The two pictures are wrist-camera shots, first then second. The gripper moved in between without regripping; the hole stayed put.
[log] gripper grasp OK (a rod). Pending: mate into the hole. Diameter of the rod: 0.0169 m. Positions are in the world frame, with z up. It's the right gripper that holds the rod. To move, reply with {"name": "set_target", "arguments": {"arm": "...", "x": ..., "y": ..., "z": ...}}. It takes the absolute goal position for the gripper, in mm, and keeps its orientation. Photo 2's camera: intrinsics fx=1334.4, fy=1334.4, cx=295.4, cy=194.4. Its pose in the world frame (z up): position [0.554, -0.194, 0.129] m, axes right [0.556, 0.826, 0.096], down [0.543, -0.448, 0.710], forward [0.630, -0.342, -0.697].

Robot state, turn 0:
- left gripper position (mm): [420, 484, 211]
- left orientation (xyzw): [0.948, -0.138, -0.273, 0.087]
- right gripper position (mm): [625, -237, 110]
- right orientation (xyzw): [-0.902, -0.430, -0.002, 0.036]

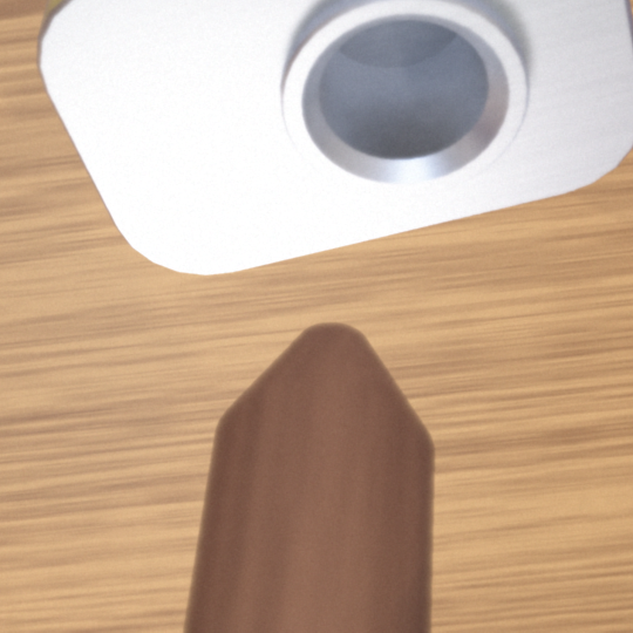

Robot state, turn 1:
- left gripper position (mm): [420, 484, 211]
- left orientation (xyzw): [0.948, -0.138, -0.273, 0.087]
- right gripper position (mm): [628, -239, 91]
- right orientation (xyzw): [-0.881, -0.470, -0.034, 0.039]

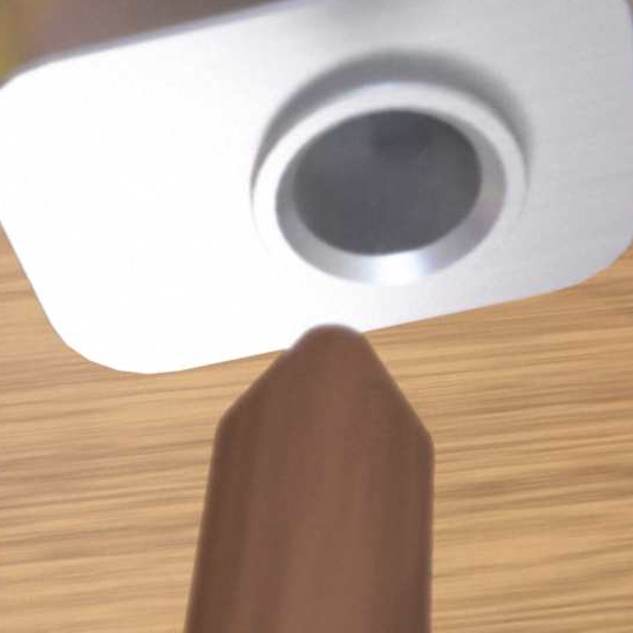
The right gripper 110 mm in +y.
{"name": "set_target", "arguments": {"arm": "right", "x": 628, "y": -129, "z": 91}}
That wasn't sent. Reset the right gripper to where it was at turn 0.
{"name": "set_target", "arguments": {"arm": "right", "x": 625, "y": -237, "z": 110}}
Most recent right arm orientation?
[-0.881, -0.470, -0.034, 0.039]
